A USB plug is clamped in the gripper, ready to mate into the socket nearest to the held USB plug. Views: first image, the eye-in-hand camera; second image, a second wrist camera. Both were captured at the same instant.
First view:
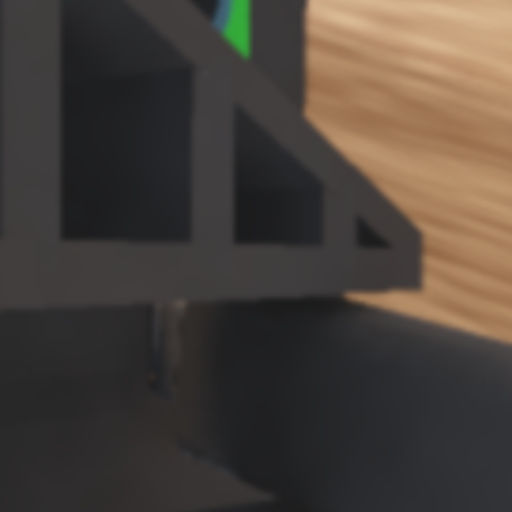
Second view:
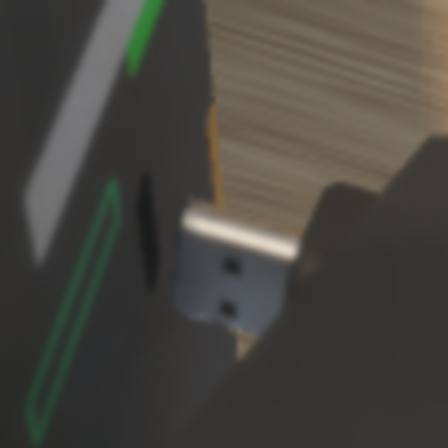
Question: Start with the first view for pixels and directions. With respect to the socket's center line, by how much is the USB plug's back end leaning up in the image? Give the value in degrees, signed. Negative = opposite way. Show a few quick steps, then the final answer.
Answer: Tip at [169, 342]
30 mm back along its center line: [458, 450]
If it were straight, that would be at [505, 381]
The difference has a component of 72.8 px down in the image
At about 17.28 px/mm, that's 72.8 / 17.28 = 4.2 mm
Its back end leans asin(4.2 / 30) = 8° that way, so its tip points up in the image
=> -8
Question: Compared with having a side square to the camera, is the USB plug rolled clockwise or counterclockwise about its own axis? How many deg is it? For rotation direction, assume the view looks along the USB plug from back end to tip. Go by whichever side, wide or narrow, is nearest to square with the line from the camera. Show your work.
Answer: Across its tip, its midline runs from [164, 395] to [175, 288]
Square to the camera, that would run from [150, 394] to [189, 291]
So it's rolled about 19° counterclockwise
=> 19 degrees counterclockwise
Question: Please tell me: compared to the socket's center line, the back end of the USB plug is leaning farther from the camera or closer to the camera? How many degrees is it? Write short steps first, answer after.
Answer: Tip at [169, 342]
30 mm back along its center line: [458, 450]
If it were straight, that would be at [505, 381]
The difference has a component of 31.9 px closer to the camera
At about 9.83 px/mm, that's 31.9 / 9.83 = 3.2 mm
Its back end leans asin(3.2 / 30) = 6° that way, so its tip points farther from the camera
=> 6 degrees closer
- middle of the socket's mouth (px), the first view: [164, 338]
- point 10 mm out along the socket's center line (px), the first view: [256, 348]
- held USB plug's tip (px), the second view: [181, 255]
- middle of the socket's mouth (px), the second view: [148, 233]
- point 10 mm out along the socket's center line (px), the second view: [323, 252]
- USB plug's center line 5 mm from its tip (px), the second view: [266, 280]
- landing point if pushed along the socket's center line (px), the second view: [142, 251]
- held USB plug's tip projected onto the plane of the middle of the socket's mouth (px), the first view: [151, 340]
